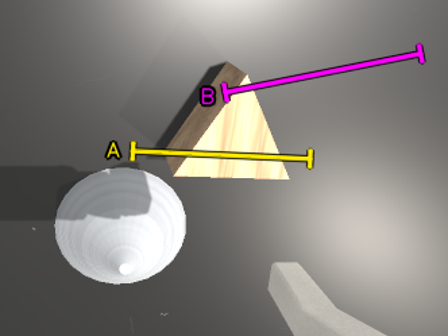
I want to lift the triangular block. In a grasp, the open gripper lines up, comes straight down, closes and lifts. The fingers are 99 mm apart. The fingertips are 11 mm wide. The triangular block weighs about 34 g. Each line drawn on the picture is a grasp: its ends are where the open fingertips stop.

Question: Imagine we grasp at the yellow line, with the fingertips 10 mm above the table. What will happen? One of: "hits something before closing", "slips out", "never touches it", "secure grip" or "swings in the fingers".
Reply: secure grip
